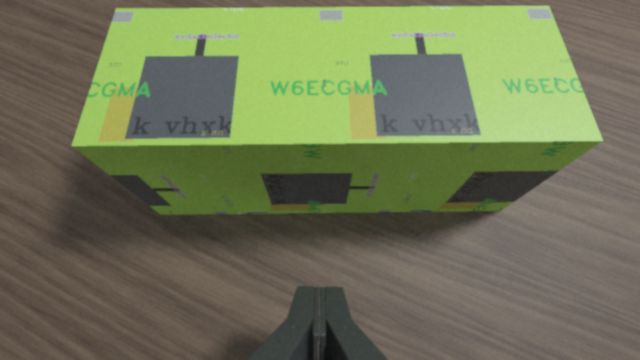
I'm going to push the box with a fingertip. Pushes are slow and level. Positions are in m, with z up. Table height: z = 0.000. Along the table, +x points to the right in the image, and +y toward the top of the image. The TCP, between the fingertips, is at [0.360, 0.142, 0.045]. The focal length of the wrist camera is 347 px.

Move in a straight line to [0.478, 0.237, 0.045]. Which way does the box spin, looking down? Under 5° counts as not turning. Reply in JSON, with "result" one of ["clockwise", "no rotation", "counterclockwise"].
{"result": "counterclockwise"}

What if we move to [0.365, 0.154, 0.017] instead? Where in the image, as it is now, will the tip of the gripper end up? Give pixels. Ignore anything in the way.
[330, 288]

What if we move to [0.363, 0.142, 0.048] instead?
[328, 311]

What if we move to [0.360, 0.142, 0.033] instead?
[319, 314]

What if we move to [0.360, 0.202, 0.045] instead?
[319, 168]

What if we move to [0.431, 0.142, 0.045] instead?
[507, 312]

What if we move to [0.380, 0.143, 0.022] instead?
[364, 312]
